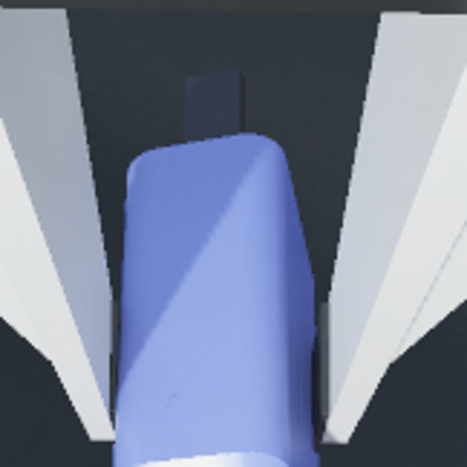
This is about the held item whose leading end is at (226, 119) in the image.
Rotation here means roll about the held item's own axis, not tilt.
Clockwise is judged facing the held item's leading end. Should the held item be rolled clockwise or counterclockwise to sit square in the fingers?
counterclockwise
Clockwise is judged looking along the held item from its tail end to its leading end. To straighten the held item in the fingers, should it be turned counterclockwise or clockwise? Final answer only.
clockwise
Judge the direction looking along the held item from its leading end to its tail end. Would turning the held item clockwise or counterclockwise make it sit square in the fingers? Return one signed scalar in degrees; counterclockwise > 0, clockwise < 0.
13
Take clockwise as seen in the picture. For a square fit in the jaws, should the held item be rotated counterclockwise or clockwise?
clockwise
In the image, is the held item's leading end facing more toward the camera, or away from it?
away
